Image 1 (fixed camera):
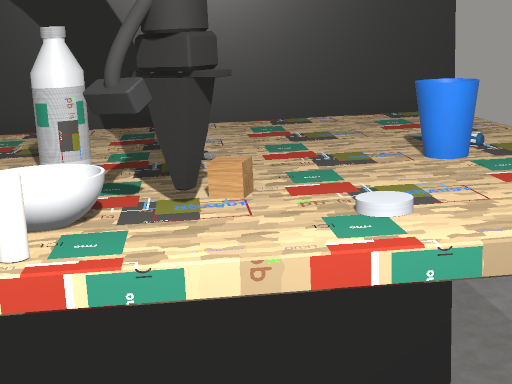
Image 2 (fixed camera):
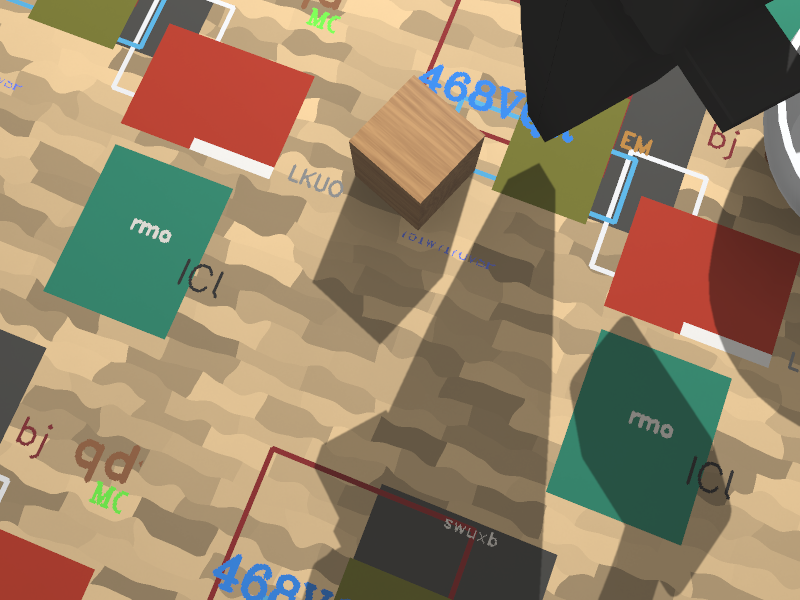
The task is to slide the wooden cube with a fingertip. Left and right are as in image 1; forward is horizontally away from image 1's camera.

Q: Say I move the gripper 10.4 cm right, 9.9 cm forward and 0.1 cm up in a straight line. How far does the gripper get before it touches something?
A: About 2.5 cm
